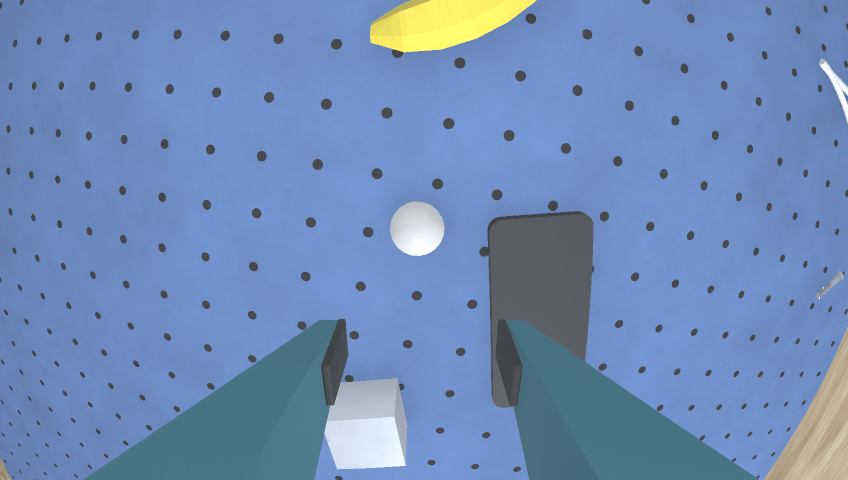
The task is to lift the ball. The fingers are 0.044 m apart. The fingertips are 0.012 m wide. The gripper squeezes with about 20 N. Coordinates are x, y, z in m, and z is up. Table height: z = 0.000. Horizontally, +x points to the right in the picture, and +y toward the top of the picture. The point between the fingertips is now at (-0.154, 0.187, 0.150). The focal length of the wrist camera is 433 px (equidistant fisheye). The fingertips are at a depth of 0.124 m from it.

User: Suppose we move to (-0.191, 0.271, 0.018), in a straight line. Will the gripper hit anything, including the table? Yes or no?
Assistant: No
